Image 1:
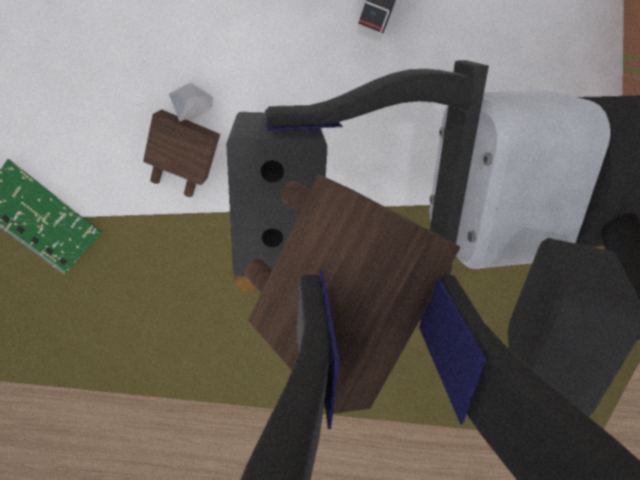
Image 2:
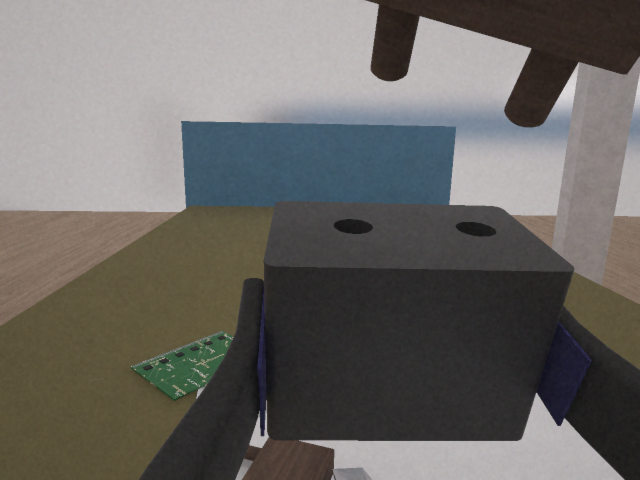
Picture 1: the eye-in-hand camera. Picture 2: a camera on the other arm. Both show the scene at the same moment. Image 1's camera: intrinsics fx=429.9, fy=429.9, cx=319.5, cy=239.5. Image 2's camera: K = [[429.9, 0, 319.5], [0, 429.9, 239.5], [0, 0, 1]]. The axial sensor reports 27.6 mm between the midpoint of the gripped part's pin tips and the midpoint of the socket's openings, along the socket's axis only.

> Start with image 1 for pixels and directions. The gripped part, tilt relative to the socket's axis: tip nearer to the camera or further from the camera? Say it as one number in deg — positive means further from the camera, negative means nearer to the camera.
-1
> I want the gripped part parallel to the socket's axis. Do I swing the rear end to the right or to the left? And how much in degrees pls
Left, 32°
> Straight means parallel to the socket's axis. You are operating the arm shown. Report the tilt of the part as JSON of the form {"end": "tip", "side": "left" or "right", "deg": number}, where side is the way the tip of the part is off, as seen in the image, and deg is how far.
{"end": "tip", "side": "left", "deg": 32}
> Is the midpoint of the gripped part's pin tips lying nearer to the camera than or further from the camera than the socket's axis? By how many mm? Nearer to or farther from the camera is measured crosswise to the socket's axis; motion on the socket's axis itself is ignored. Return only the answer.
Nearer, 4 mm
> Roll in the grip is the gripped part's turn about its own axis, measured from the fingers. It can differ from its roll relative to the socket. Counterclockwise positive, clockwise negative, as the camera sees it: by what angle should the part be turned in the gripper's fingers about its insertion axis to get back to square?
29°
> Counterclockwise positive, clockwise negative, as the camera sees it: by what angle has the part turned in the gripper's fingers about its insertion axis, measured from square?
-29°
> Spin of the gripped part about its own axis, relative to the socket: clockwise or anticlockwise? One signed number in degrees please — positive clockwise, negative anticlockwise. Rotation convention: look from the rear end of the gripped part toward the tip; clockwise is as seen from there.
29
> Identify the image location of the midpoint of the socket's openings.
(272, 206)
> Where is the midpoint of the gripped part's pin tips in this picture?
(271, 230)
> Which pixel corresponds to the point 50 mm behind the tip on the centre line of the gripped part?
(384, 320)
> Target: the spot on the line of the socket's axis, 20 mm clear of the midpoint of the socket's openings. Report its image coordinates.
(272, 230)
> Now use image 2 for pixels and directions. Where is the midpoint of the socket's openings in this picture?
(414, 227)
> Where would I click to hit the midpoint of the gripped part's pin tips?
(453, 93)
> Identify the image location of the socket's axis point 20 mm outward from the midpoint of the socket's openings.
(427, 133)
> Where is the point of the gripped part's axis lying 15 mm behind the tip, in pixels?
(479, 14)
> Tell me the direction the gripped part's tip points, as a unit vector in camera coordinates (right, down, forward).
[-0.02, 0.57, 0.82]
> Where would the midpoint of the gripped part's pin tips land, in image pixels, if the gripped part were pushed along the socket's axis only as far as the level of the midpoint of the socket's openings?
(432, 227)
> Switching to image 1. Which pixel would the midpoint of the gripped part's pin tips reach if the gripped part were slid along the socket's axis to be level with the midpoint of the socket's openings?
(272, 196)
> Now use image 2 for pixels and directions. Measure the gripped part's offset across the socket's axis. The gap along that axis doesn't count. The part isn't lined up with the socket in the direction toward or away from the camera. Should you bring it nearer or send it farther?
Nearer
